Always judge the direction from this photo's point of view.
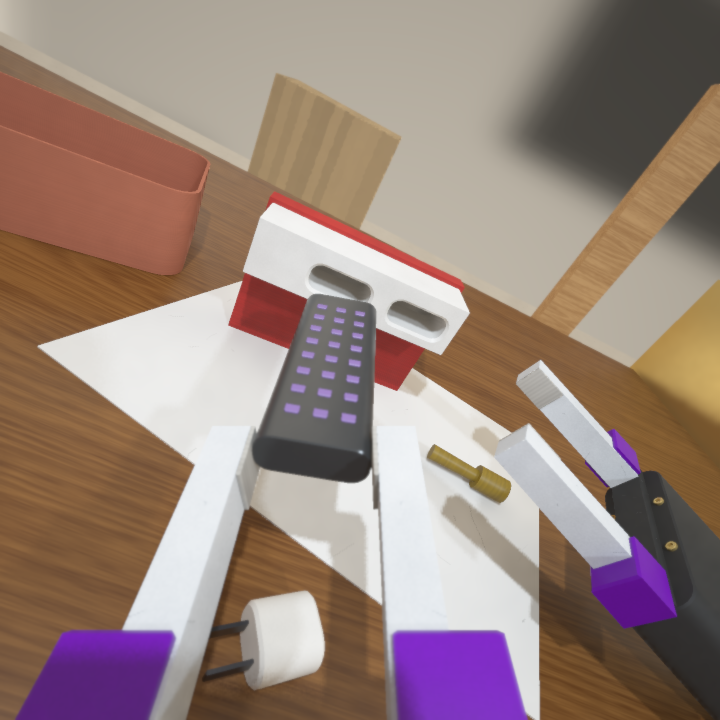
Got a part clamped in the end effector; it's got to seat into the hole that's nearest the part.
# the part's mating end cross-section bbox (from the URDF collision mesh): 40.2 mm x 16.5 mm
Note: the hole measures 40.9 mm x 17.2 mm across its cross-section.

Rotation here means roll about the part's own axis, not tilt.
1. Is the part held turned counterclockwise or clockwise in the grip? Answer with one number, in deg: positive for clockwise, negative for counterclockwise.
+10

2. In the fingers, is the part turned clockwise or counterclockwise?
clockwise
